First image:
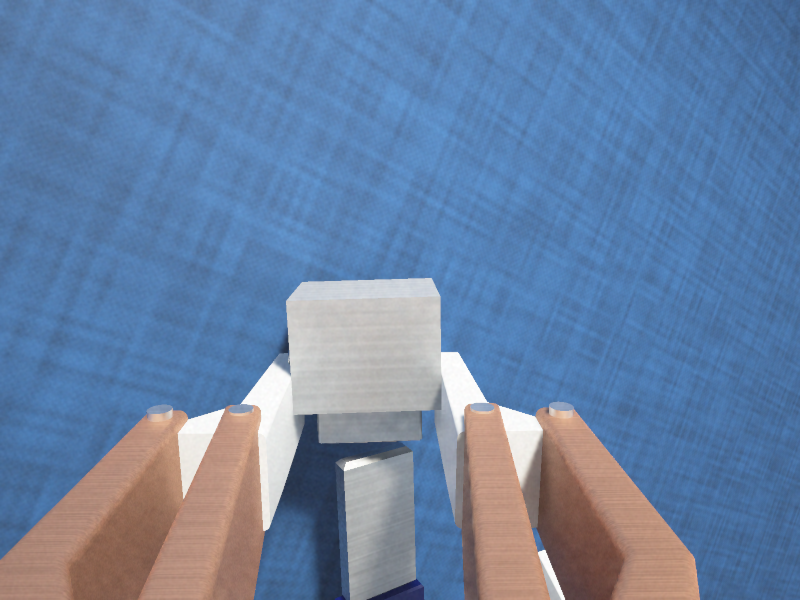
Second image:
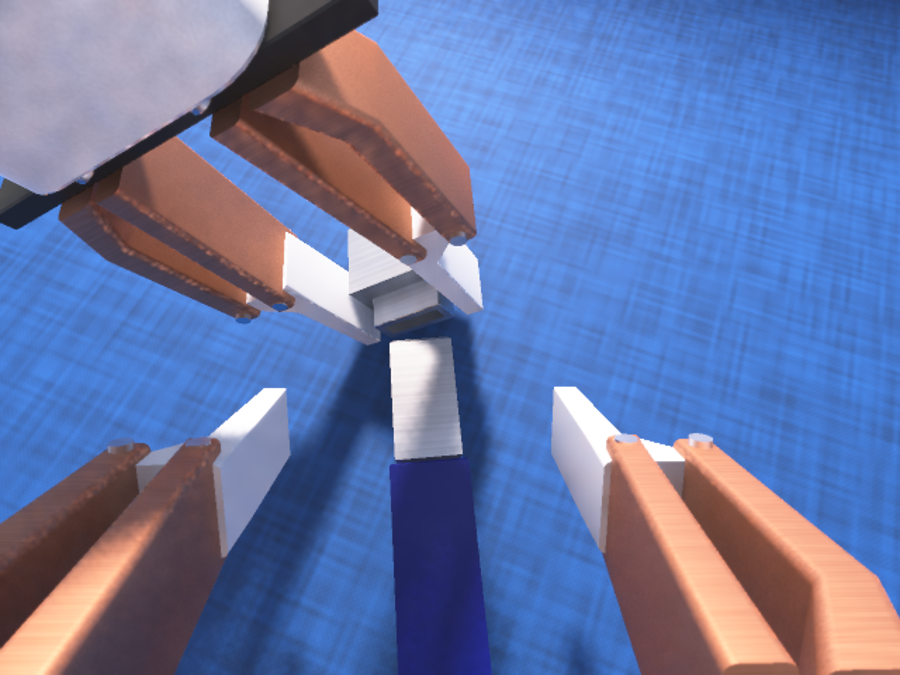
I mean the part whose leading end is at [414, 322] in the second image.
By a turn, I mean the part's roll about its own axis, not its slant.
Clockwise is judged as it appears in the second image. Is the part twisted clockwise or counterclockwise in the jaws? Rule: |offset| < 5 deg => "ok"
ok
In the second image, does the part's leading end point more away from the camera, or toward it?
Toward
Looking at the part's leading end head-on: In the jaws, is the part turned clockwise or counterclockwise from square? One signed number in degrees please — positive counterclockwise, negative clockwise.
0
